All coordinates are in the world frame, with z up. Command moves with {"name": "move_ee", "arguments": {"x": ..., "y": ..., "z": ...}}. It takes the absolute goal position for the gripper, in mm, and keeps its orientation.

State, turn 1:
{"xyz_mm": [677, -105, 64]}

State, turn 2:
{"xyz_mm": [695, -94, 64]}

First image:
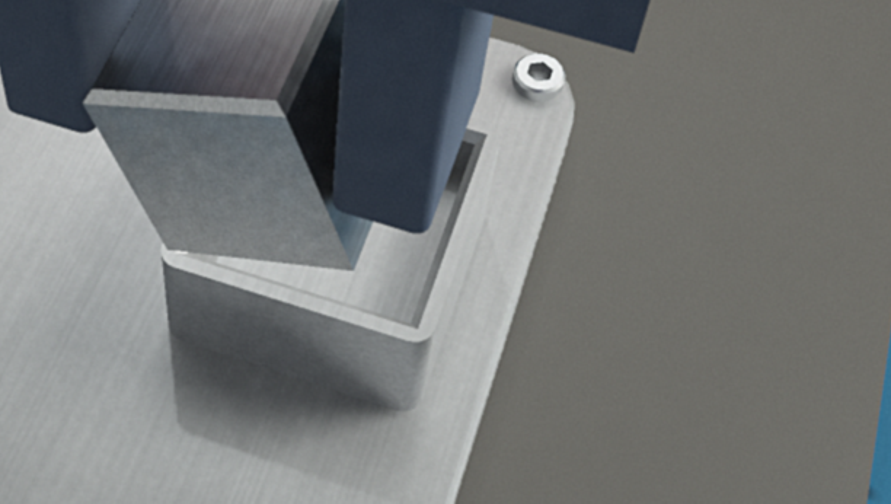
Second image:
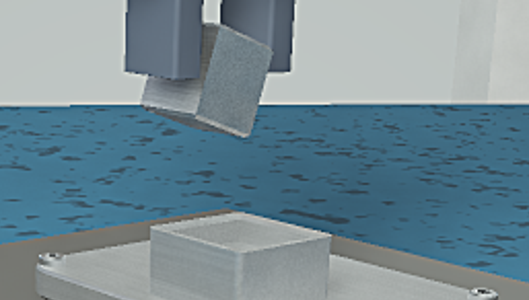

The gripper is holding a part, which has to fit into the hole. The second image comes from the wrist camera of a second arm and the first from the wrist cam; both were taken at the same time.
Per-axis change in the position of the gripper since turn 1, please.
[18, 11, 0]
